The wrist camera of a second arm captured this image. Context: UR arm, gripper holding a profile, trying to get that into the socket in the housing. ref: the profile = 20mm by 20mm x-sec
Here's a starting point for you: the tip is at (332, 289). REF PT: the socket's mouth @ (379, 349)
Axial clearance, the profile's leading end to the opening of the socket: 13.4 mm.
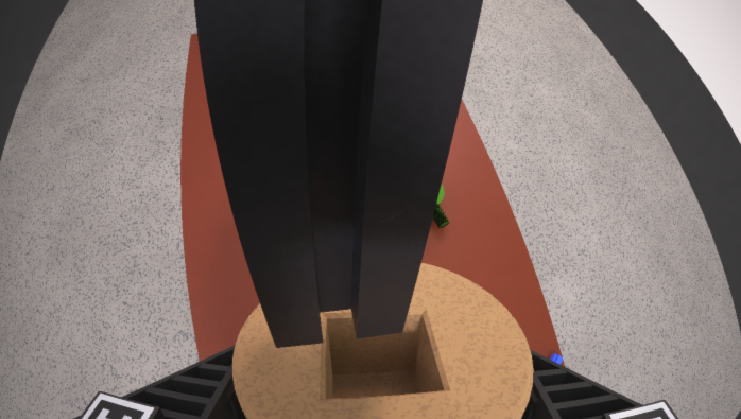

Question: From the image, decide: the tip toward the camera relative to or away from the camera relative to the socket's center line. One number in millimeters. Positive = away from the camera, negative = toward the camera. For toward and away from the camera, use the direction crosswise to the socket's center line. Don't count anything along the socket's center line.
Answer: 1.8
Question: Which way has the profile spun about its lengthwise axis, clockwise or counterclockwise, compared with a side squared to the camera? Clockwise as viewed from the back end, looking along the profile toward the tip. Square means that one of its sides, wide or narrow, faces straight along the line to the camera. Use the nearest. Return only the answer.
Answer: counterclockwise
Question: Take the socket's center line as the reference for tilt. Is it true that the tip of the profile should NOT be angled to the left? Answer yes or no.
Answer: yes
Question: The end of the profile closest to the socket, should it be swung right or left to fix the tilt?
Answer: It should be swung right.
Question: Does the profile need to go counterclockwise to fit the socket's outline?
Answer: No
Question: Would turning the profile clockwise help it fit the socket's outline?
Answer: Yes.
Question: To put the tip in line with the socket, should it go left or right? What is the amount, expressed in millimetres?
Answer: right, 8.3 mm
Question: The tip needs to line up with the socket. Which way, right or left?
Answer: right
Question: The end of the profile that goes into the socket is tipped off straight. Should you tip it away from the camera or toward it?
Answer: toward
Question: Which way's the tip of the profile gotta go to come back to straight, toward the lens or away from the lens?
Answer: Toward
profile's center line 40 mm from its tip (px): (330, 42)
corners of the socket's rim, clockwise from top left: (326, 315), (422, 311), (444, 387), (324, 395)
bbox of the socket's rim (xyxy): [324, 311, 444, 395]
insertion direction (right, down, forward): [-0.04, 0.85, 0.52]
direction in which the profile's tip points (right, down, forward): [-0.10, 0.66, 0.74]
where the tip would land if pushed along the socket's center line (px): (336, 343)
